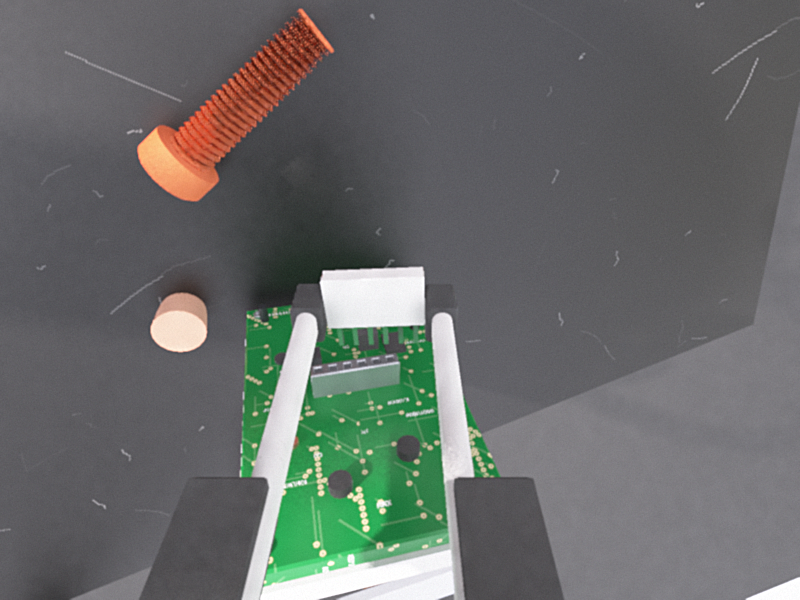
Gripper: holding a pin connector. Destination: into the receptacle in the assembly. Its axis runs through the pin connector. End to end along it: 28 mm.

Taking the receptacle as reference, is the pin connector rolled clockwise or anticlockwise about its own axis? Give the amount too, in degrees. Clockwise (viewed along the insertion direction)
13° clockwise
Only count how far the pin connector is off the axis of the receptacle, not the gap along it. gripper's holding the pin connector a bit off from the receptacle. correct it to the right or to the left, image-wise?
to the left
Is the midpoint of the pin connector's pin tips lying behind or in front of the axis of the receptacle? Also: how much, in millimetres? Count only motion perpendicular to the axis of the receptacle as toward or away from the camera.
1.1 mm behind
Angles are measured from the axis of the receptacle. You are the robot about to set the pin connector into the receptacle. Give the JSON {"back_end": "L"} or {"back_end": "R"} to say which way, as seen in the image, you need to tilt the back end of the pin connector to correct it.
{"back_end": "R"}
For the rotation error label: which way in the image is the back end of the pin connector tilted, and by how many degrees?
Left, 3°
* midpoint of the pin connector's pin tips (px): x=379, y=342
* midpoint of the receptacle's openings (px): x=354, y=364
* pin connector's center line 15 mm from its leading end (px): x=375, y=307
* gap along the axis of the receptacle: 8.2 mm
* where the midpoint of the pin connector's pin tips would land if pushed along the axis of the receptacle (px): x=379, y=360
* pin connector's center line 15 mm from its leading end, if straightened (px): x=377, y=307
